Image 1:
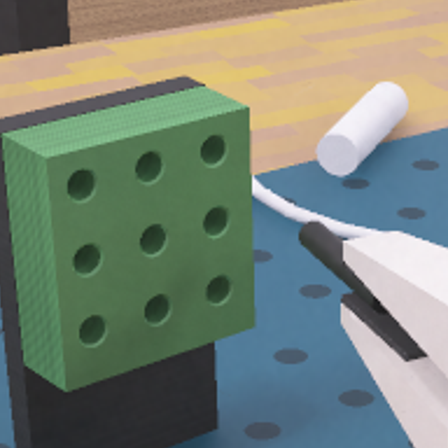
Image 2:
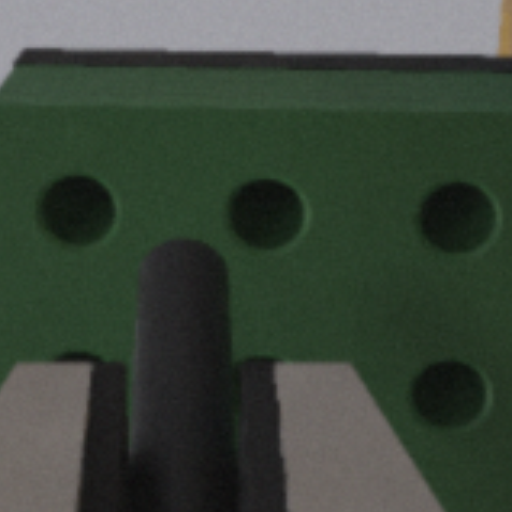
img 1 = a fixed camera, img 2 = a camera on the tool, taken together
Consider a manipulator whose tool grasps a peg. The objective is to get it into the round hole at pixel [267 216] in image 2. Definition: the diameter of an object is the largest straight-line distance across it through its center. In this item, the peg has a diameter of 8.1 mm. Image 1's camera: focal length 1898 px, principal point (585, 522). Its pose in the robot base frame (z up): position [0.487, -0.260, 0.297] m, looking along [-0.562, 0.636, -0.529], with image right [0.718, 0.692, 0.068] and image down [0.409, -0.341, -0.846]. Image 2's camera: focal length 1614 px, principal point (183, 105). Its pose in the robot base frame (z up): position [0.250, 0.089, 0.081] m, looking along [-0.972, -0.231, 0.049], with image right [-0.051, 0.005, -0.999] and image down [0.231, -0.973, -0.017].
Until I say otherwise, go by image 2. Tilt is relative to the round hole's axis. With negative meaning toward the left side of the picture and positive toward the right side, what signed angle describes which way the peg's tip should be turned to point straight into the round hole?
+4°
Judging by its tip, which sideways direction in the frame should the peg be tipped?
Right
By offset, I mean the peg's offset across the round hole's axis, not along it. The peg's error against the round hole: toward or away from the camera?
Toward
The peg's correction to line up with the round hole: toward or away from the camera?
Away
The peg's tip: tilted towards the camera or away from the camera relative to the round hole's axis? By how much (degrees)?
Towards, 11°
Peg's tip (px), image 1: (312, 234)
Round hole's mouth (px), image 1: (217, 222)
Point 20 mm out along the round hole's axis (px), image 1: (261, 245)
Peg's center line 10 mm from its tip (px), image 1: (329, 249)
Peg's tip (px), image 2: (183, 277)
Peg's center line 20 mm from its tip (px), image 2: (183, 410)
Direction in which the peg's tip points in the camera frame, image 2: [0.00, -0.42, 0.91]
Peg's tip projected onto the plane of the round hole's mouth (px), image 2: (200, 170)
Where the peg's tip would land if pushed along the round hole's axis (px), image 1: (231, 192)
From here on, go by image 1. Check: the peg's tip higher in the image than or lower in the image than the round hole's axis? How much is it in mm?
Higher, 9.1 mm
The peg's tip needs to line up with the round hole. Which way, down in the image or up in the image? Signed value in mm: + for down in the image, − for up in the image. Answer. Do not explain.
9.1
